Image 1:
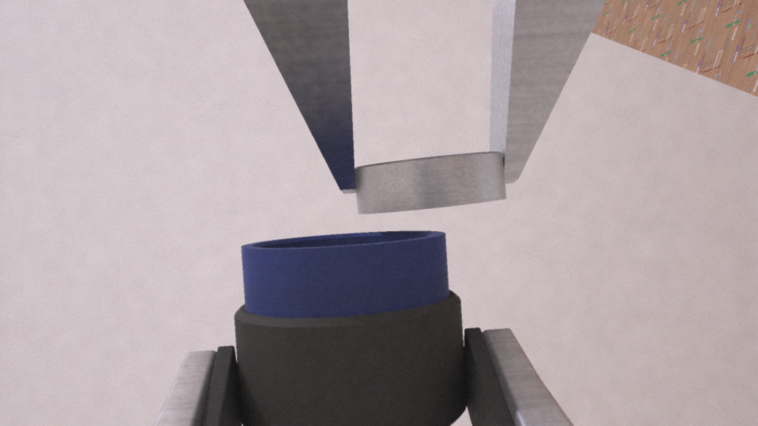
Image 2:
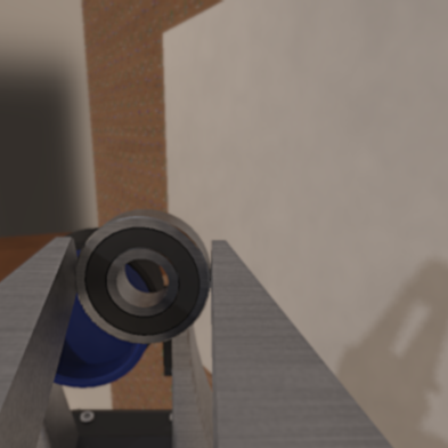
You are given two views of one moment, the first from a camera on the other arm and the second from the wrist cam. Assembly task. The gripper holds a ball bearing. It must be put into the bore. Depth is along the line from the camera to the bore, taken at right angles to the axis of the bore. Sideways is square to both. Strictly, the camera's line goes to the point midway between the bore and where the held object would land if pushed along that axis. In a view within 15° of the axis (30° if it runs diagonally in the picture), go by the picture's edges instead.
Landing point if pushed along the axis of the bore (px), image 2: (150, 265)
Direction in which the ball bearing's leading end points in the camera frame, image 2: [-0.04, -0.32, 0.95]
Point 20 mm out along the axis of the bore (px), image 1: (334, 92)
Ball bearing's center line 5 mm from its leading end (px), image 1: (428, 174)
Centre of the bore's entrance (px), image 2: (79, 327)
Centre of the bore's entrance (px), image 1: (344, 238)
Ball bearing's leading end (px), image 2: (148, 271)
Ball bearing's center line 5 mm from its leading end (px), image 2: (144, 279)
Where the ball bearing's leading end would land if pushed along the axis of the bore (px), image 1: (433, 227)
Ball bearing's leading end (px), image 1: (431, 206)
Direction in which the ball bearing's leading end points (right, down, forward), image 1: [0.11, 0.99, 0.03]
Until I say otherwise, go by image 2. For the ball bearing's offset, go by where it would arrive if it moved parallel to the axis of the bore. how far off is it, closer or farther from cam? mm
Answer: closer, 18 mm
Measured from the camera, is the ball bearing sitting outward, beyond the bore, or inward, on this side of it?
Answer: Inward
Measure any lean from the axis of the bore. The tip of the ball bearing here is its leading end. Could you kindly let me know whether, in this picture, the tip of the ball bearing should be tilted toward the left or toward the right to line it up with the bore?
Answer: The tip should be tilted toward the left.
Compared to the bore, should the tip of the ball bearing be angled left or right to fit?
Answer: Left.
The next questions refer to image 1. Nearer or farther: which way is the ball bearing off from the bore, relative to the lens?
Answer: Farther
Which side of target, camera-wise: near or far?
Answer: Far.
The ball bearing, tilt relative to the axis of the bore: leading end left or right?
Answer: Right
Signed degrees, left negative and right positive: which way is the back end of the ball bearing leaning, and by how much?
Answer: -3°
